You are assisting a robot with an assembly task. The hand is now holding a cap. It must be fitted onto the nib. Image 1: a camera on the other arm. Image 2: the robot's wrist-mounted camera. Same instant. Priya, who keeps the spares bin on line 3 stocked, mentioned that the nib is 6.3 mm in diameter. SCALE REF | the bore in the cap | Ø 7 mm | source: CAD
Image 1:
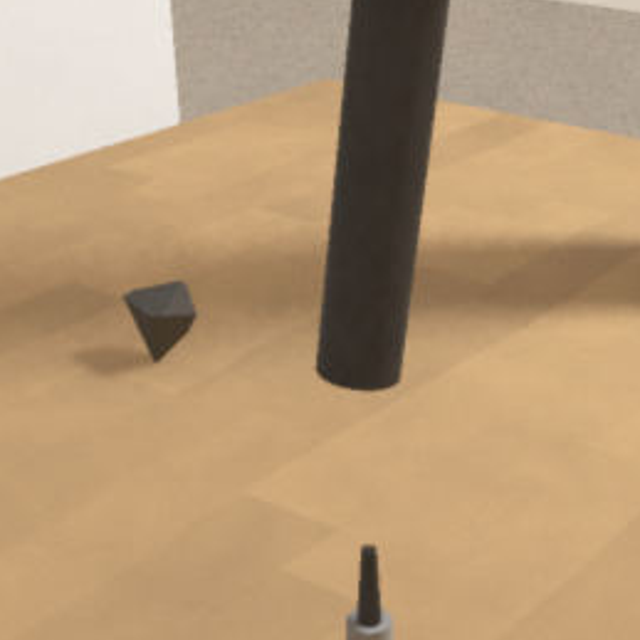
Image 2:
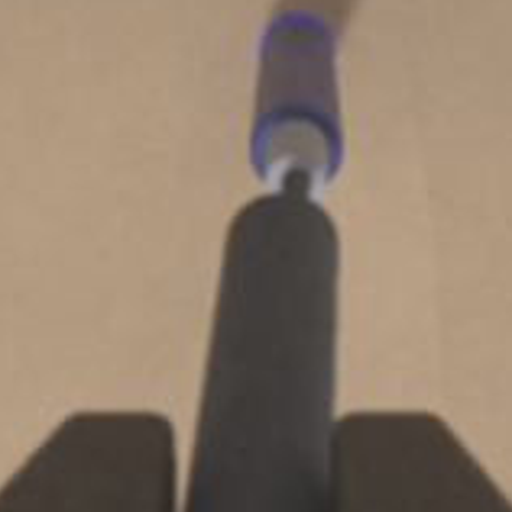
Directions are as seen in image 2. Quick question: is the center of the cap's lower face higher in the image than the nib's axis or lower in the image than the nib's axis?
Higher
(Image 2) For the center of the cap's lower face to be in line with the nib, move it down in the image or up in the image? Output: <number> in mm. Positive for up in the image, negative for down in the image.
-2.5
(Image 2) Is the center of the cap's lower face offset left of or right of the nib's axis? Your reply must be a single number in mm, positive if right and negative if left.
-1.0
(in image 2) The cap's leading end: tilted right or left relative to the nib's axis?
Right
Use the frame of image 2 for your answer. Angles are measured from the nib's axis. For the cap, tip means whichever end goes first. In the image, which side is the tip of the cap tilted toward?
Right
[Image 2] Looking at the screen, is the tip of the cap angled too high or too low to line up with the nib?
Too high
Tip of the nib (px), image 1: [368, 548]
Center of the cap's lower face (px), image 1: [357, 376]
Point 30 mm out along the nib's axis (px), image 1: [367, 306]
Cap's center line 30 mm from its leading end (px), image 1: [391, 80]
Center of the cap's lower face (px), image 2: [282, 243]
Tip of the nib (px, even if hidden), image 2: [296, 208]
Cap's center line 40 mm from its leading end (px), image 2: [260, 483]
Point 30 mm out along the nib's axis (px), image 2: [295, 297]
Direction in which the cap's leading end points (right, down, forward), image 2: [0.03, -0.36, 0.93]
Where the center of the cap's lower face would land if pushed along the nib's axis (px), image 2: [284, 180]
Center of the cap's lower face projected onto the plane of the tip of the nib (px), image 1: [359, 560]
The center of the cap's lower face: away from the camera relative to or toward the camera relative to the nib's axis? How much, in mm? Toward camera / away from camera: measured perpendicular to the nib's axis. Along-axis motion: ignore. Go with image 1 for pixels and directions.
Toward, 2.5 mm
